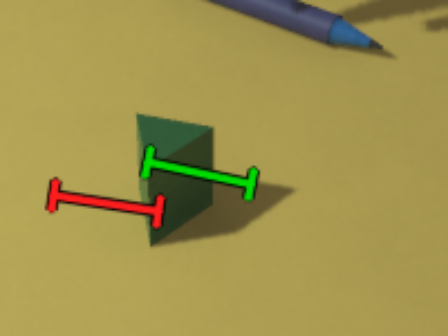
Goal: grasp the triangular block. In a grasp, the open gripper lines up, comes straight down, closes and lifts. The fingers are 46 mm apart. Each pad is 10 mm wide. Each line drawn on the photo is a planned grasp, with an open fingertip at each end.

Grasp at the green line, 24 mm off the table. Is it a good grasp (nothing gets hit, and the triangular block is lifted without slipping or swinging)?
No
